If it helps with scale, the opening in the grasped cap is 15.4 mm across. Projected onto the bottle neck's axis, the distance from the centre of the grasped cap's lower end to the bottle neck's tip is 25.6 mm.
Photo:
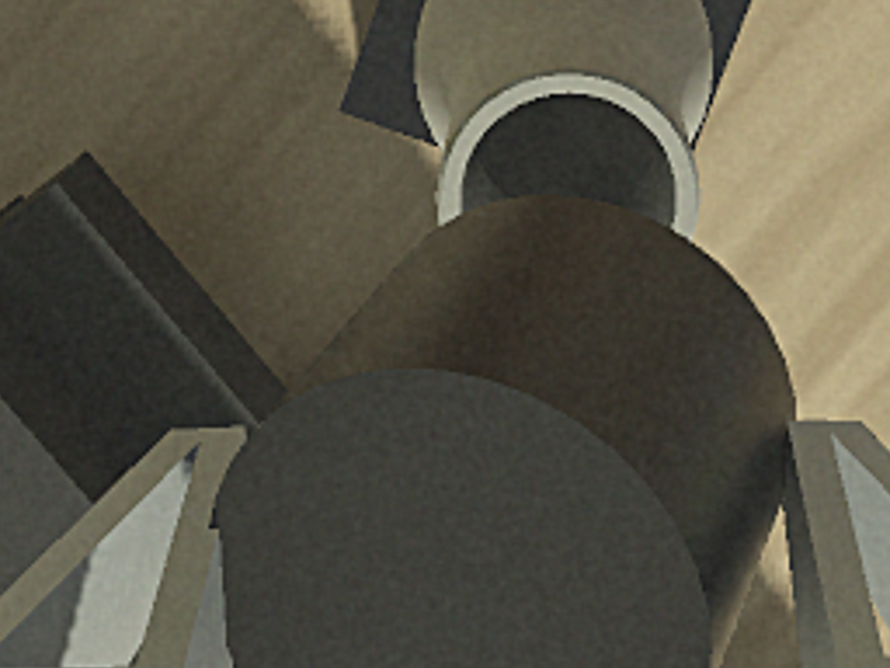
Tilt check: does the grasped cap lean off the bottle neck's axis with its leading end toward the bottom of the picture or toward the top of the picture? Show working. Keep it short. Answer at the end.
Leading end at (576, 401)
10 mm back along its center line: (502, 524)
If it were straight, that would be at (580, 492)
The difference has a component of 37.9 px toward the bottom of the picture
At about 25.21 px/mm, that's 37.9 / 25.21 = 1.5 mm
Its rear end leans asin(1.5 / 10) = 9° that way, so its leading end points toward the top of the picture
Answer: up
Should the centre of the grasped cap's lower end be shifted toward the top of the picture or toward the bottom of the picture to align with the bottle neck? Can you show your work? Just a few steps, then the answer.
Leading end at (576, 401), bottle neck at (568, 199)
Gap along the axis ≈ 25.6 mm
Pushed straight on, it lands at (571, 238)
Its miss has a component of 39.2 px toward the bottom of the picture
Scale that way ≈ 18.21 px/mm
Offset = 39.2 / 18.21 = 2.2 mm
Answer: up
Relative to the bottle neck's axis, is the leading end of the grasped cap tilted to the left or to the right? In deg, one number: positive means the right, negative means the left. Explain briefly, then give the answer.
Leading end at (576, 401)
10 mm back along its center line: (502, 524)
If it were straight, that would be at (580, 492)
The difference has a component of 77.8 px to the left
At about 26.56 px/mm, that's 77.8 / 26.56 = 2.9 mm
Its rear end leans asin(2.9 / 10) = 17° that way, so its leading end points to the right
Answer: 17
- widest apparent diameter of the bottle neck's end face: 264 px
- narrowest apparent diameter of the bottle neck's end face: 255 px
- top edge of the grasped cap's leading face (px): (566, 193)
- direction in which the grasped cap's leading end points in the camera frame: [0.28, -0.31, 0.91]
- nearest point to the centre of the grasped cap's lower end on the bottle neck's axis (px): (573, 352)
